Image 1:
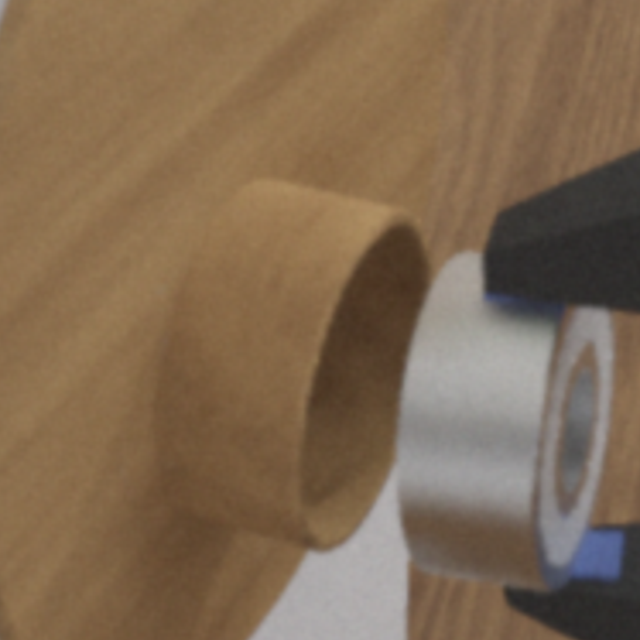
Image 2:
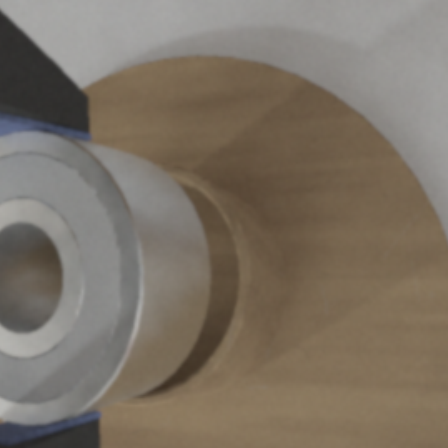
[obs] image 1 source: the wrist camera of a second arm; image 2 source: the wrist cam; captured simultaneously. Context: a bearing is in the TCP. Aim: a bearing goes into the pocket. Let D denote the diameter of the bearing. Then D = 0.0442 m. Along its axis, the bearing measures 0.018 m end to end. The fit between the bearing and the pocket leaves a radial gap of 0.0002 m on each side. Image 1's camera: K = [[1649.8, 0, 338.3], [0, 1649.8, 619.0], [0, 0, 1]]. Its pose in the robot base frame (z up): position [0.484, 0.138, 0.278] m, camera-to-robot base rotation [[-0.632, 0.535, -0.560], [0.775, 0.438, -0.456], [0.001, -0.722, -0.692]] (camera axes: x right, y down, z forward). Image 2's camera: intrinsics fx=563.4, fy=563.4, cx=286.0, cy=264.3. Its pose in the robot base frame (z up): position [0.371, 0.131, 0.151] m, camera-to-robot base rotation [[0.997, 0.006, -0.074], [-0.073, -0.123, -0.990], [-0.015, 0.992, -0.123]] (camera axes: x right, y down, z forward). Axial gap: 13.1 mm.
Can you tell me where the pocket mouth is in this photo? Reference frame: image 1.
[369, 386]

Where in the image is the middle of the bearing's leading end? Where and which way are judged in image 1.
[450, 415]

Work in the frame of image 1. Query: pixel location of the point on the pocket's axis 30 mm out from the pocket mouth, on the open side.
[571, 439]

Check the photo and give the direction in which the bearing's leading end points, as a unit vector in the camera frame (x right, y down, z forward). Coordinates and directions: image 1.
[-0.93, -0.15, 0.34]

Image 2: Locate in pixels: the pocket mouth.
[136, 281]

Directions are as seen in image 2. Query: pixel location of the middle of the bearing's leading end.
[103, 275]

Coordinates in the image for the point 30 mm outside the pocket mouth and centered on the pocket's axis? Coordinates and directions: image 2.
[22, 262]

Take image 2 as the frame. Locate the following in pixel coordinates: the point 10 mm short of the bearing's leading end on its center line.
[60, 276]

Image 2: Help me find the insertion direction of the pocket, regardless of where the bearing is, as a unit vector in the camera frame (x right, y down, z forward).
[0.33, 0.12, 0.94]

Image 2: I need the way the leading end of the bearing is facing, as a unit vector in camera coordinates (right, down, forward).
[0.39, 0.00, 0.92]

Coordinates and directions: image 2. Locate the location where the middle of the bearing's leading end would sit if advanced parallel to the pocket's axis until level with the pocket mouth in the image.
[144, 282]

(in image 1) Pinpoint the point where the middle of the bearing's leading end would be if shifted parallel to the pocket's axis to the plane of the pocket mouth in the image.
[364, 392]

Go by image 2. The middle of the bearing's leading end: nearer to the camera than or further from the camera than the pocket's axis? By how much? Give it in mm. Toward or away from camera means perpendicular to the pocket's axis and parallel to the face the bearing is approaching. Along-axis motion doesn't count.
2 mm nearer

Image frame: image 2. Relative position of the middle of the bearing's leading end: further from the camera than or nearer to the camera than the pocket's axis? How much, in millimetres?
2 mm nearer

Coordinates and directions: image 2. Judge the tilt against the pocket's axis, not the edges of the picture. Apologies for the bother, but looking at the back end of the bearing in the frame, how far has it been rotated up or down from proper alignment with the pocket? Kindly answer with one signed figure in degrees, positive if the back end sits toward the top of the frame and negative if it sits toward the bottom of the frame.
-7.4°

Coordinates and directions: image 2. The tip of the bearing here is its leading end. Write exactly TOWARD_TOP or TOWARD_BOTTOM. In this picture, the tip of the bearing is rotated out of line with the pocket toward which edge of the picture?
TOWARD_TOP

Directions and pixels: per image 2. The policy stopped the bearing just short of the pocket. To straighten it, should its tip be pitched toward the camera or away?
Its tip should be pitched away from the camera.

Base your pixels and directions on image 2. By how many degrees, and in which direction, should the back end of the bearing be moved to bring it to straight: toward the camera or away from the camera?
2.3°, toward the camera

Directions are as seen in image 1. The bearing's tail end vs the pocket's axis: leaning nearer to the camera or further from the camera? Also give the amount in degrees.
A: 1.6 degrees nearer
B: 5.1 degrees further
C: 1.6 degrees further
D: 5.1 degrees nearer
A

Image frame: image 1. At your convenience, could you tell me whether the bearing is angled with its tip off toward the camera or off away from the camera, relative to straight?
Away

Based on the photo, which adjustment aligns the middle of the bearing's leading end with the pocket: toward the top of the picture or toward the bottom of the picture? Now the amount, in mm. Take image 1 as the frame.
1 mm up
